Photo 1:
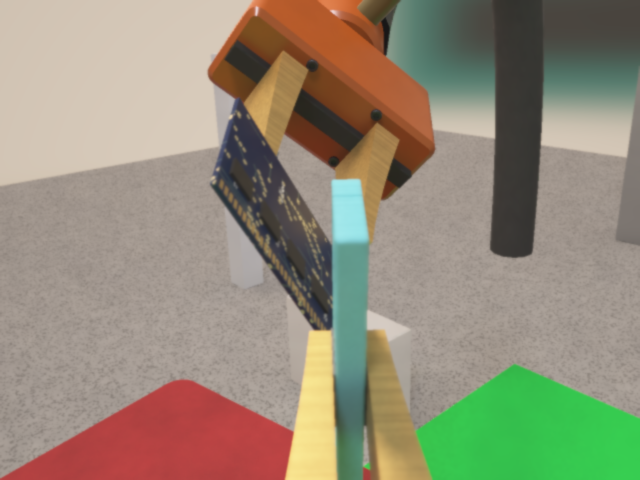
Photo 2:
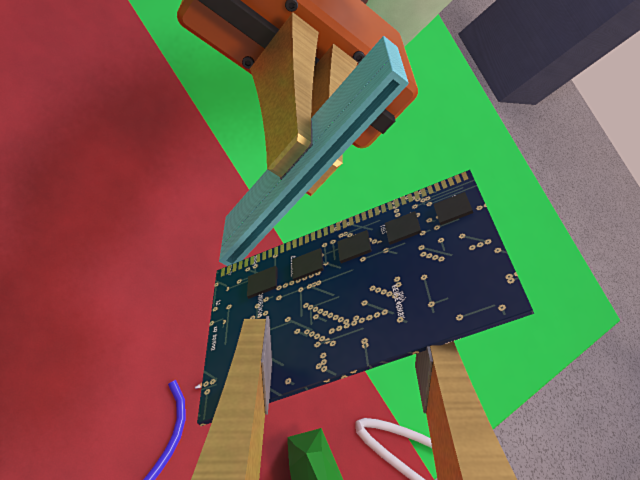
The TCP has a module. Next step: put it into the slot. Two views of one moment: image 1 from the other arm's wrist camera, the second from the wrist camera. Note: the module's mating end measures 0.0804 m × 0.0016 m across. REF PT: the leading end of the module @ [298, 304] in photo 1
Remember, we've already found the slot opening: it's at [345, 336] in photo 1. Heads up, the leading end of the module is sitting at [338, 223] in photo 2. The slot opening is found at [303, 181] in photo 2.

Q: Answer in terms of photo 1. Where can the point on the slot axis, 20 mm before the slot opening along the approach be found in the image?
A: [342, 287]

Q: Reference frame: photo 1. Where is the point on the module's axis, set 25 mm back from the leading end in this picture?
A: [299, 249]

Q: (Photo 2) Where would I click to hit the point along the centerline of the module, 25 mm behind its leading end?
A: [345, 282]

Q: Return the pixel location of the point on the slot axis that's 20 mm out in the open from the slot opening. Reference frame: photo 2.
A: [304, 223]

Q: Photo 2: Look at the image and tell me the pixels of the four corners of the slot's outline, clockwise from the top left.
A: [390, 81], [397, 87], [234, 262], [227, 258]

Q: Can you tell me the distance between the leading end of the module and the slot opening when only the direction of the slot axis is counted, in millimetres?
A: 12.1 mm

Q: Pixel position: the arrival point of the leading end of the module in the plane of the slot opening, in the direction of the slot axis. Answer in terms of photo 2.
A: [336, 199]

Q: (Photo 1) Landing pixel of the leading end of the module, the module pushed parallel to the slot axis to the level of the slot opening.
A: [297, 334]

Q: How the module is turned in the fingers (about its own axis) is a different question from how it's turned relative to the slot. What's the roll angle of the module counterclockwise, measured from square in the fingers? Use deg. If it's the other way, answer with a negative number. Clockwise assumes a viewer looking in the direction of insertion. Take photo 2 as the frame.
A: +25

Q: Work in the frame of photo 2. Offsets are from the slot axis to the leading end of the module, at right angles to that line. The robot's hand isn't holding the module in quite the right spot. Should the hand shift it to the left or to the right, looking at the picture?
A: It should shift it to the left.

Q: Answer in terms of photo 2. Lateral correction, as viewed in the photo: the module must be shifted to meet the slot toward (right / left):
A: Left

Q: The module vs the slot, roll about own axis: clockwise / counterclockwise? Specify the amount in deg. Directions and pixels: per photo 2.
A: clockwise, 27°

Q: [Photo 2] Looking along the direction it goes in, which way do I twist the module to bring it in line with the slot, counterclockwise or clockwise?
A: Twist it 27° counterclockwise.

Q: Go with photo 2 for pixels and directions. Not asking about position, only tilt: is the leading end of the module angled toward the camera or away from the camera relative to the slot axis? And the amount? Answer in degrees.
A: away, 1°

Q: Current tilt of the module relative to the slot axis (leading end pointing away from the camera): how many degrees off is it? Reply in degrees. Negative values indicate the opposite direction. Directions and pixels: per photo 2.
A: +1

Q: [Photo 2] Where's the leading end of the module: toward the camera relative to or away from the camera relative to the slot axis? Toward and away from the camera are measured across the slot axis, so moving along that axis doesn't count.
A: away

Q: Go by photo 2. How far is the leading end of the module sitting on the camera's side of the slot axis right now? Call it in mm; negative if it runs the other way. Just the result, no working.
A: -7.0

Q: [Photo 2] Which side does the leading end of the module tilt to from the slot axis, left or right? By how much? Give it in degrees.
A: left, 1°

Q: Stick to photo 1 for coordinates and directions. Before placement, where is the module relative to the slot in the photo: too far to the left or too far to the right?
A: It's too far to the left.

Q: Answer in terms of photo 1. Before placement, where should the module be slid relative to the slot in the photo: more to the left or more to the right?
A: It should be slid more to the right.
